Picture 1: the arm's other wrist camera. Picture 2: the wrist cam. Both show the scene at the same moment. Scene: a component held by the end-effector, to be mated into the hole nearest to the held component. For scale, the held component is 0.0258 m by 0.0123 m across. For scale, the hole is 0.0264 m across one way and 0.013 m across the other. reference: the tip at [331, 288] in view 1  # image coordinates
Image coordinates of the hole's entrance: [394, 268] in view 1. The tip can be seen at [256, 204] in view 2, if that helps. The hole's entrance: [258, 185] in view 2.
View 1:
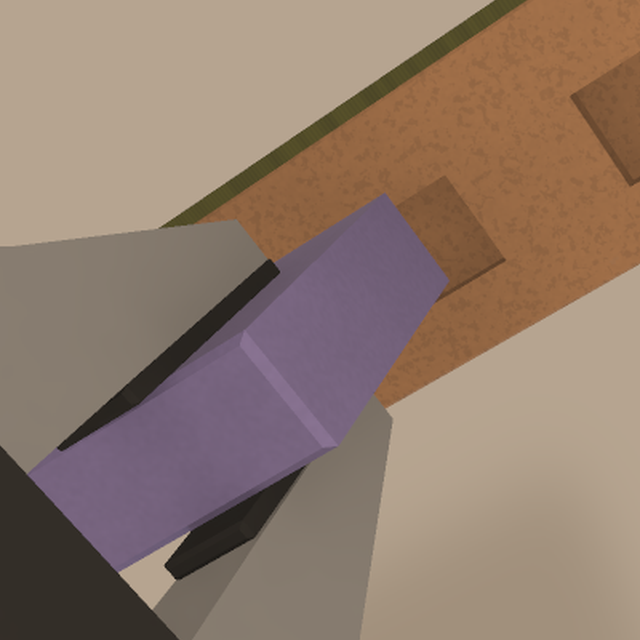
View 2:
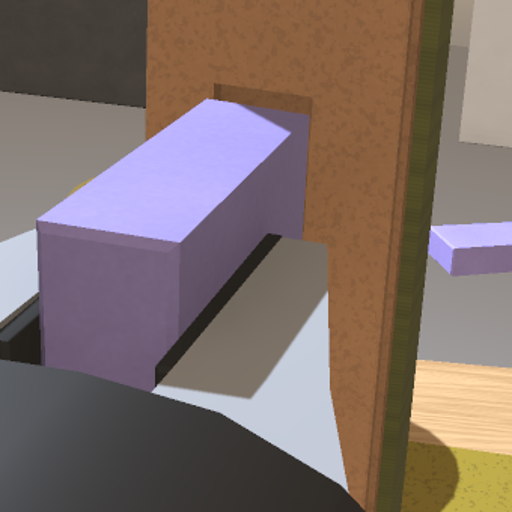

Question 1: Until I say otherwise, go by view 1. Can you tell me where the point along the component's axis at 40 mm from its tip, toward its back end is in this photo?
[172, 461]
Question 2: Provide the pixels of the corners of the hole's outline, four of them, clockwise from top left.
[285, 275], [445, 174], [506, 260], [347, 355]
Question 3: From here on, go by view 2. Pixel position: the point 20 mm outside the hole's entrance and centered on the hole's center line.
[205, 234]
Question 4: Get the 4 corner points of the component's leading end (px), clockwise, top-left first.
[215, 104], [304, 118], [294, 298], [210, 285]
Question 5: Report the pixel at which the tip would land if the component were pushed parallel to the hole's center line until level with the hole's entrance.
[283, 177]
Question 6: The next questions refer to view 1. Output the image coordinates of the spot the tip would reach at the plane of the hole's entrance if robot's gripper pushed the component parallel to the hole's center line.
[368, 253]
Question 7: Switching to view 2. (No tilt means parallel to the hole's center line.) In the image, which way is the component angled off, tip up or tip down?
Tip up
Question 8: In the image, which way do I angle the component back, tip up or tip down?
Tip down
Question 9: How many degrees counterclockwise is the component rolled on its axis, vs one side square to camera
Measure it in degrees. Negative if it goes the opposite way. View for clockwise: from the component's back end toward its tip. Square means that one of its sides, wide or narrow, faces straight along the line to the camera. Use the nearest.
36
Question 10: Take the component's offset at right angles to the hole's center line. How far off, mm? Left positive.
-3.5 mm
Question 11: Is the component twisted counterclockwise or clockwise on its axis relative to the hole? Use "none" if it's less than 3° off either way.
none
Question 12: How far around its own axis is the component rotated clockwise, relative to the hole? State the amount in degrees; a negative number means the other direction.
1
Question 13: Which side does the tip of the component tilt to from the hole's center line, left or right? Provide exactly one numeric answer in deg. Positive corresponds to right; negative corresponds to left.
2
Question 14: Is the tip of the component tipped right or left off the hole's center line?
Right
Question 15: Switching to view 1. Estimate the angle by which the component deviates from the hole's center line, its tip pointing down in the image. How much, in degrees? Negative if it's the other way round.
1
